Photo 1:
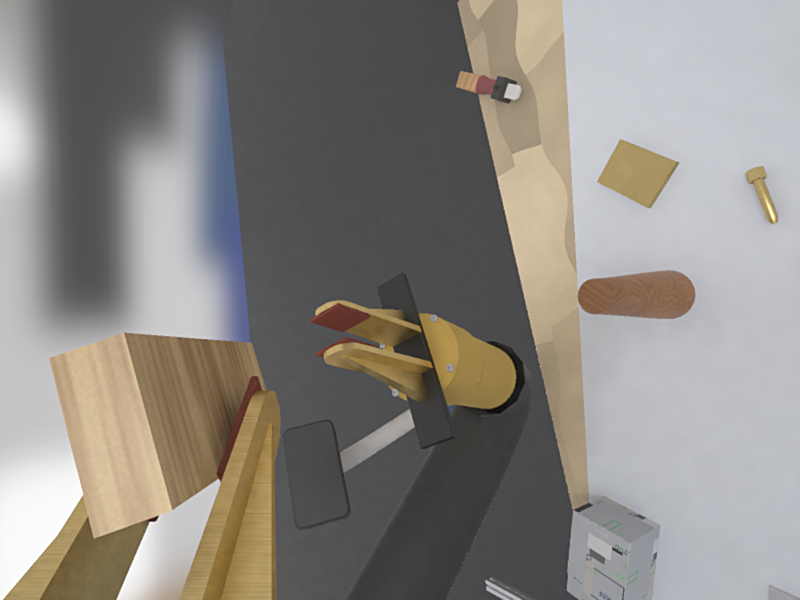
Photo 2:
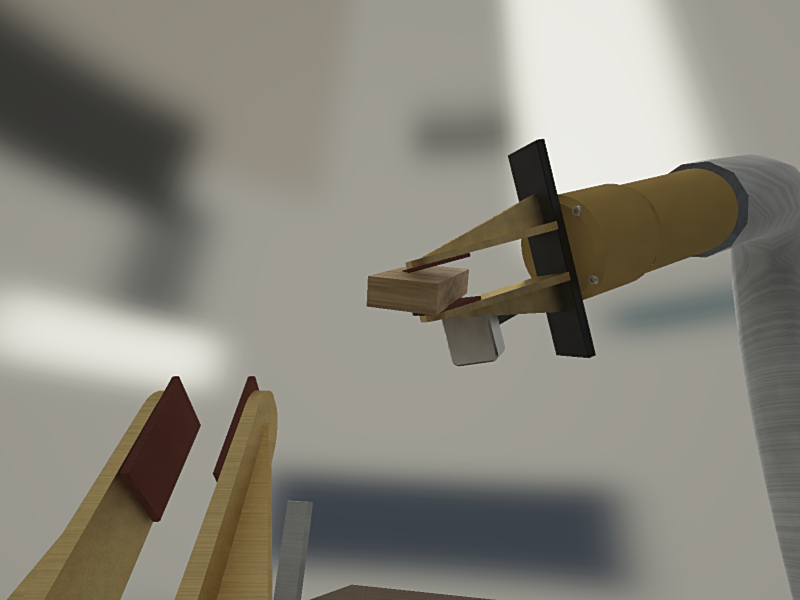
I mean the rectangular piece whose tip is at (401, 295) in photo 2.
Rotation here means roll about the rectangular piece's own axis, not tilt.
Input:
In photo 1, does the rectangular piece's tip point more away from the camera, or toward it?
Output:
away
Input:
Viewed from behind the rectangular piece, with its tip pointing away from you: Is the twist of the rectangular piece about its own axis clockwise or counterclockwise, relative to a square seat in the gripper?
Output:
counterclockwise
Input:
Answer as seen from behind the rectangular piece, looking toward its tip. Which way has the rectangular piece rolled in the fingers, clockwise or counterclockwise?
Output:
counterclockwise
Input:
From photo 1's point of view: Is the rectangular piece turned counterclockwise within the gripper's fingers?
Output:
yes
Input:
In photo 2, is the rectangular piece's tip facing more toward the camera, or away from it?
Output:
toward
